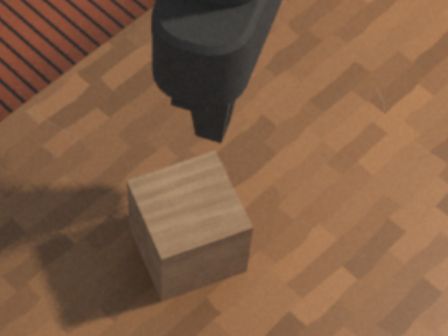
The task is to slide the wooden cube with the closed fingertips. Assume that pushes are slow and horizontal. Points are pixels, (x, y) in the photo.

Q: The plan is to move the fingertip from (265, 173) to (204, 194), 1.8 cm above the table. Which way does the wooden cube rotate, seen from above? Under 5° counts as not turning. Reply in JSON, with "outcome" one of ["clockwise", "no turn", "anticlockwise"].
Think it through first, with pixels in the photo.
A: In the photo, it goes mostly left.
The center of mass is at (188, 227). Projected to the push's height, it's at (187, 236).
The push's line passes above the center of mass.
Pushing left, above the center of mass, turns it counterclockwise.
Answer: {"outcome": "anticlockwise"}
